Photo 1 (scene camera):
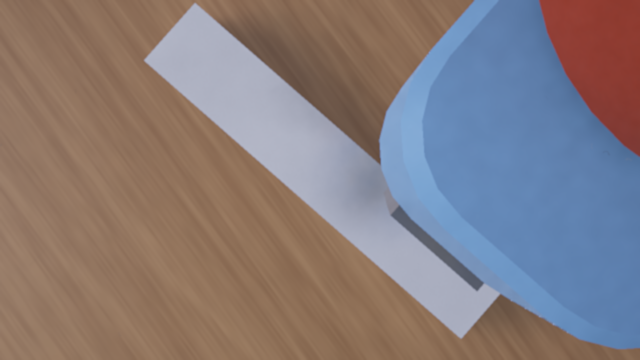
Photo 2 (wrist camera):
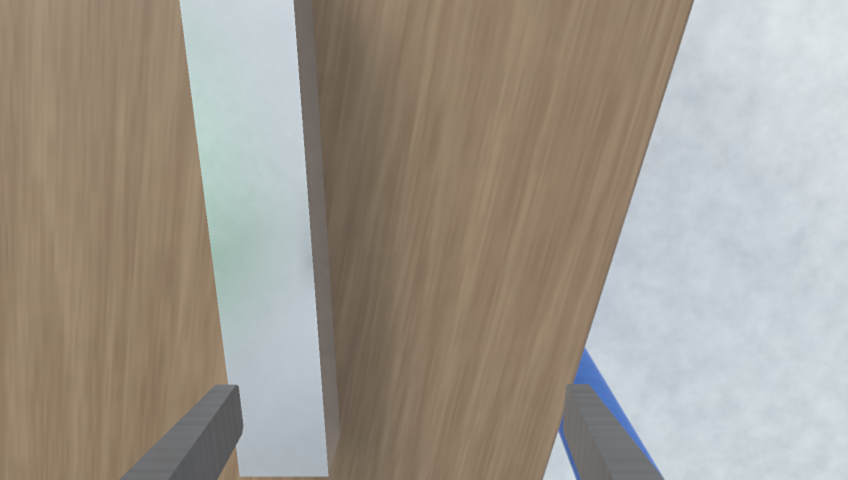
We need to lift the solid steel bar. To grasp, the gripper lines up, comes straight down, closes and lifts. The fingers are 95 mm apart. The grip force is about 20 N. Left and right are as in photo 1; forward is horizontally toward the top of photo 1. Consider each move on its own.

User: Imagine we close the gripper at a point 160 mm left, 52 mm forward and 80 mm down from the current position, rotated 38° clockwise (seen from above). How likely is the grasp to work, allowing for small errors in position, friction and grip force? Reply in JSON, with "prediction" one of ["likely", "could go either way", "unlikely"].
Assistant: {"prediction": "unlikely"}

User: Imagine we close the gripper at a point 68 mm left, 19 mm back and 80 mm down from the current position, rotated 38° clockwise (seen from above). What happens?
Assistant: It slips out of the fingers as they lift.
